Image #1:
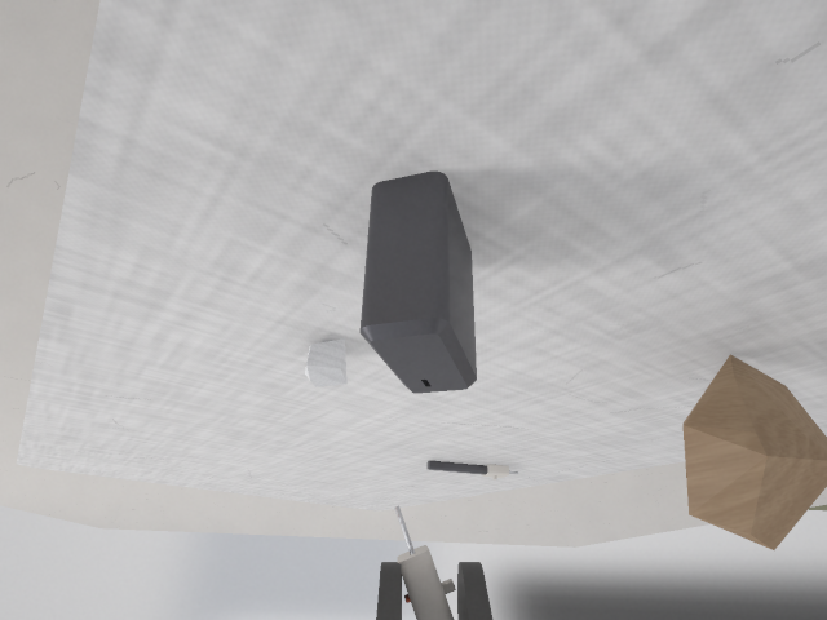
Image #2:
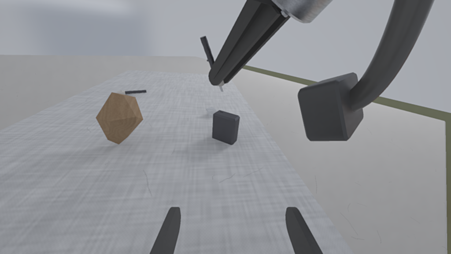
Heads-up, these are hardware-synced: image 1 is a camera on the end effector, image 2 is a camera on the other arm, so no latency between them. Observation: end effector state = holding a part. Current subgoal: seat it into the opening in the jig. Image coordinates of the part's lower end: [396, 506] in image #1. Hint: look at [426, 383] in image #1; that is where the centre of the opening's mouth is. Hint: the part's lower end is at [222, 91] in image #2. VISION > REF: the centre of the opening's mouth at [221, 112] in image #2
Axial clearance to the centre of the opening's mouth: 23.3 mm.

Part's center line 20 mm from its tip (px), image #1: [434, 615]
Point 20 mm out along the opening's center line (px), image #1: [425, 483]
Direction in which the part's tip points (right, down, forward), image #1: [-0.35, -0.88, 0.32]
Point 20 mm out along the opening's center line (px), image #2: [222, 96]
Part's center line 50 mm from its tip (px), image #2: [207, 48]
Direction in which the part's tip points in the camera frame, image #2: [0.30, 0.75, 0.59]
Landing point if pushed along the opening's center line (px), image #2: [220, 109]
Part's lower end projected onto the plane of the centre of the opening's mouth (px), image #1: [400, 393]
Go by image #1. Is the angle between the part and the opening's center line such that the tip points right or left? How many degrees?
Left, 22°
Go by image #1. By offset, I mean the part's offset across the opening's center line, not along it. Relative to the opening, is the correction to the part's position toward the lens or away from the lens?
Toward the lens
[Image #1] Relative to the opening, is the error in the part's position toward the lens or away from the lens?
Away from the lens
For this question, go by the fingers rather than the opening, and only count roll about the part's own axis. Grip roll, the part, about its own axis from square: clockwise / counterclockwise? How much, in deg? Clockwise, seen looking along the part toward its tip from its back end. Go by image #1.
Hard to tell from this view: somewhere between 15° clockwise and 14° counterclockwise. A closer look or another angle would help.
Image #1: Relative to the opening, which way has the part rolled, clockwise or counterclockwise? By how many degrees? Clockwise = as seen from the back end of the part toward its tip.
Unclear from this view: somewhere between 26° clockwise and 3° counterclockwise. I'd look again from closer, or from another side.
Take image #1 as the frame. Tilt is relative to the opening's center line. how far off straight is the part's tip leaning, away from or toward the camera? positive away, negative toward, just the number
-9°
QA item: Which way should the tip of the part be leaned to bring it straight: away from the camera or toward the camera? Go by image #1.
The tip should be leaned 9° away from the camera.
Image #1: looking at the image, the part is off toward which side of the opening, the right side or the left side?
the left side
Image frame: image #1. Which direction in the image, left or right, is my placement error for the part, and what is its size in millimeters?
Left, 5.4 mm
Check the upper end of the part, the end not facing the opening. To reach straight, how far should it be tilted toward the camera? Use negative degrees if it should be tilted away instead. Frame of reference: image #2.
-10°
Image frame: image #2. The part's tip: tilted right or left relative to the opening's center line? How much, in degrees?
Right, 22°
